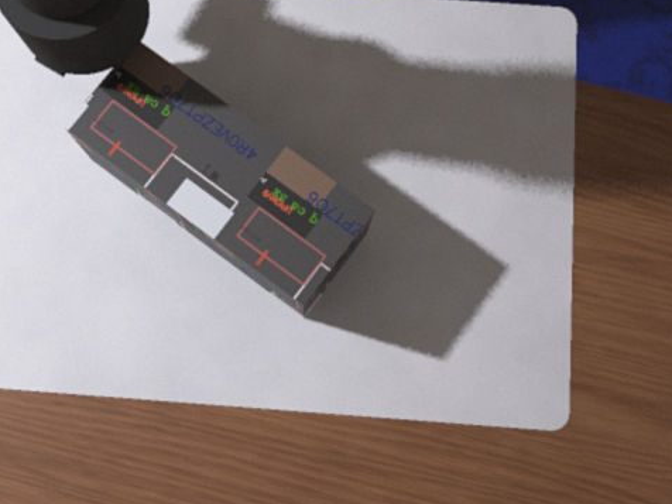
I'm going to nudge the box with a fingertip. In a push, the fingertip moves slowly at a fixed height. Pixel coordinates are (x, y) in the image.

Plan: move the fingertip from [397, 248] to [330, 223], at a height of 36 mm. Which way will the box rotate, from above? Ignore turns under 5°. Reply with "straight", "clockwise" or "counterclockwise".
straight
